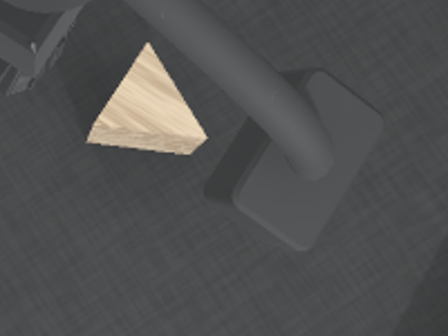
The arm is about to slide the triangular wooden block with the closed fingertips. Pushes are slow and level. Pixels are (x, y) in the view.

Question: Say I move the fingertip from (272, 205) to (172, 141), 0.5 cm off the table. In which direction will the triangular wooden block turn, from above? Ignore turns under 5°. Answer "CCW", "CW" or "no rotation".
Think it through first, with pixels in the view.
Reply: In the view, it goes mostly left.
The center of mass is at (142, 111). Projected to the push's height, it's at (138, 119).
The push's line passes through the center of mass.
Pushing left, through the center of mass, slides it with almost no turn.
Answer: no rotation
